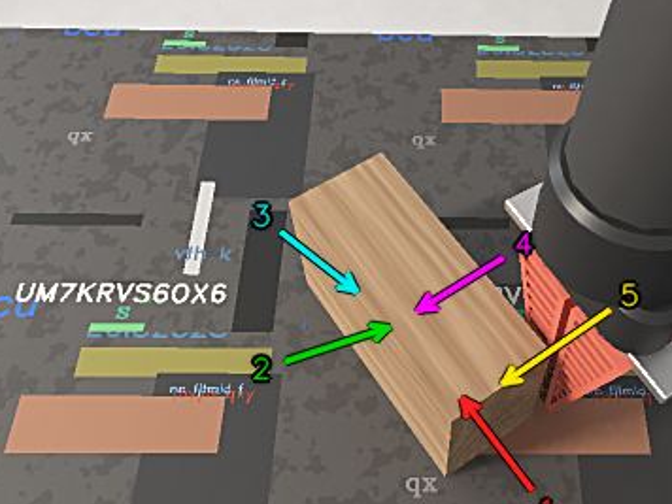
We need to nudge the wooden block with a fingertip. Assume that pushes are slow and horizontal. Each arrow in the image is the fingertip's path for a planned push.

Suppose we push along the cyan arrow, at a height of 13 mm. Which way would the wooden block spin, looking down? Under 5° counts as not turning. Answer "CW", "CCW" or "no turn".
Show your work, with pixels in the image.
The push goes from (282, 232) to (355, 290).
In the image, it goes mostly right.
The center of mass is at (413, 313). Projected to the push's height, it's at (413, 335).
The push's line passes through the center of mass.
Pushing right, through the center of mass, slides it with almost no turn.
Answer: no turn
